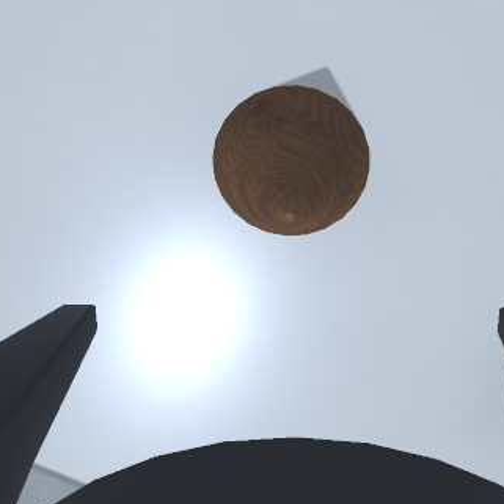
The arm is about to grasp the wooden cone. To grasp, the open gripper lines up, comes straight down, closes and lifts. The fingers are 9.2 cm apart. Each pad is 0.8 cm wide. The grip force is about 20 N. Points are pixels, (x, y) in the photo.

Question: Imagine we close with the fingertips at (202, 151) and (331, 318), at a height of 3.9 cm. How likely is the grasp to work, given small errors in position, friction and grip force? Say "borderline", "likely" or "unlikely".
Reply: unlikely
